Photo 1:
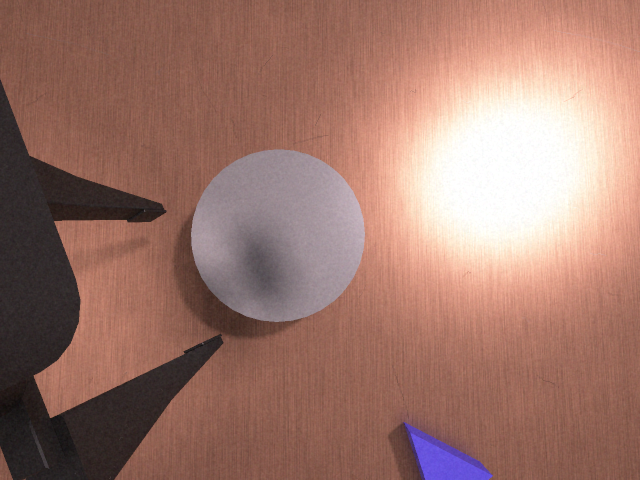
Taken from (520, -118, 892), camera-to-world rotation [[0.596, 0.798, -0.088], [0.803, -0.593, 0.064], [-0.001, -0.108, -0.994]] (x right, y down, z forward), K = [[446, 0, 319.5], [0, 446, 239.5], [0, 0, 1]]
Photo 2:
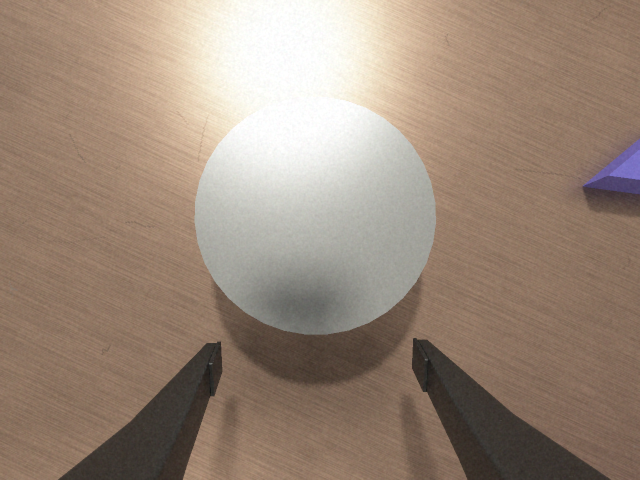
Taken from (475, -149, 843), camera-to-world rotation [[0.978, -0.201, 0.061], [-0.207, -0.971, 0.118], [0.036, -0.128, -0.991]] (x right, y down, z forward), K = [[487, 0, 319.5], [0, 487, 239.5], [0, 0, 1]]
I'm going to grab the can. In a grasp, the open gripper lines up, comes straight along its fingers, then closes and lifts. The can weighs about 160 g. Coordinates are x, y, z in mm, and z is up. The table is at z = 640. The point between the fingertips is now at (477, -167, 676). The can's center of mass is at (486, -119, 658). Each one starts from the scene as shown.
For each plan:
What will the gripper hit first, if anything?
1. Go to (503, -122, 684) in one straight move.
Nothing
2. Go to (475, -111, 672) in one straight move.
The can
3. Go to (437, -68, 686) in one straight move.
Nothing
